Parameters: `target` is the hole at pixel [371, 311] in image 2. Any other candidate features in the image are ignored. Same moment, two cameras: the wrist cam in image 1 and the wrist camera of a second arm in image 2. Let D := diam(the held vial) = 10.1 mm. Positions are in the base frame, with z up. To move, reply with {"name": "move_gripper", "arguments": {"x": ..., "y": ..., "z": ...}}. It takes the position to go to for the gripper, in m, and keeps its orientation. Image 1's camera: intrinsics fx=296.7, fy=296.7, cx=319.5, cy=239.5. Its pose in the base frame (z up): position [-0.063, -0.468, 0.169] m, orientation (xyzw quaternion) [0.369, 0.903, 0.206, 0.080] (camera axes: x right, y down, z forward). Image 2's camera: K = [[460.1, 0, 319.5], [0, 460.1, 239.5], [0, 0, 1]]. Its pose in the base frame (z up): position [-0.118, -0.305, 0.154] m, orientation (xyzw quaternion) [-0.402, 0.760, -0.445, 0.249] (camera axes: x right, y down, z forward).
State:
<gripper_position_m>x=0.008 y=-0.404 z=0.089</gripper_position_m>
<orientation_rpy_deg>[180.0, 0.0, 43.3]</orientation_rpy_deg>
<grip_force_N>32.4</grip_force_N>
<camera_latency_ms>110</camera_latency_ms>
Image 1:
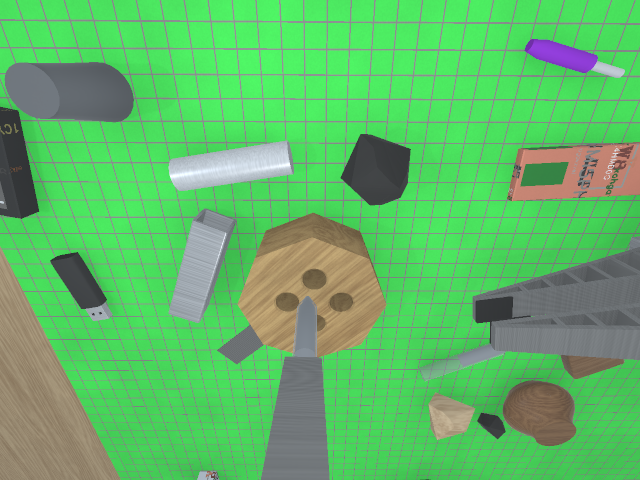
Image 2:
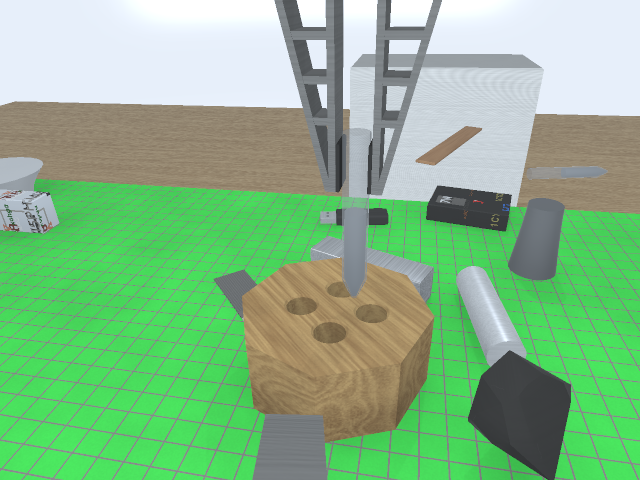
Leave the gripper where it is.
{"name": "move_gripper", "arguments": {"x": 0.008, "y": -0.404, "z": 0.089}}
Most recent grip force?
32.4 N
